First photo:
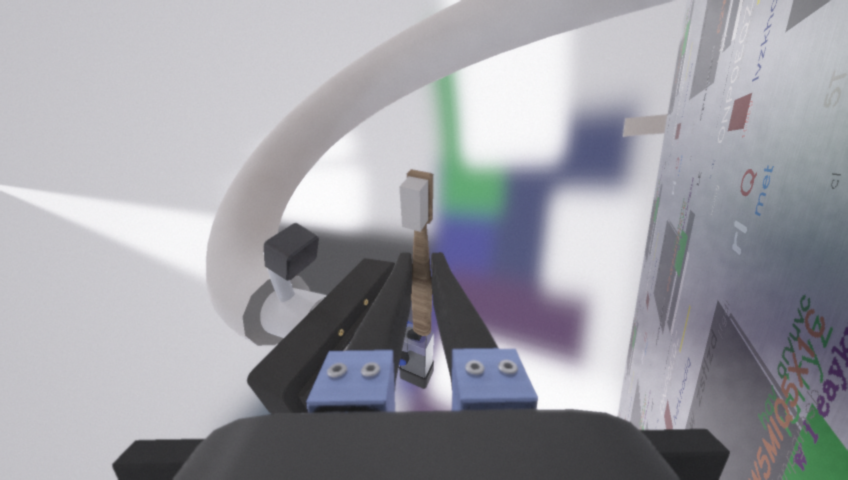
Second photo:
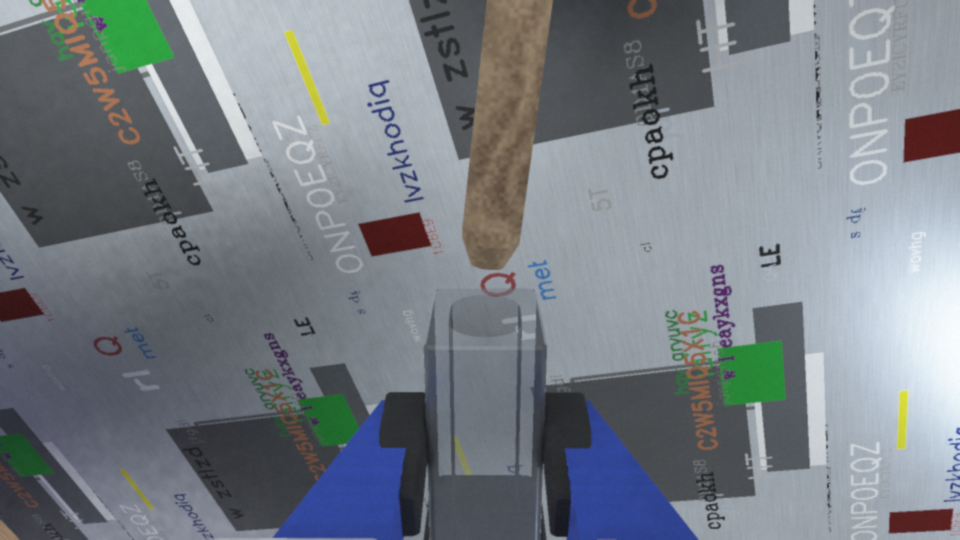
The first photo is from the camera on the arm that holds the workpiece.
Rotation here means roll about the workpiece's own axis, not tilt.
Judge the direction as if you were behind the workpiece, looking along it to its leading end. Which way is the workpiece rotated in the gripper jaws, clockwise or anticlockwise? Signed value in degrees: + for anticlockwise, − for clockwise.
-23
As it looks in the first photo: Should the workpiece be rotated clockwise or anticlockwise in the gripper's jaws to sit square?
Anticlockwise
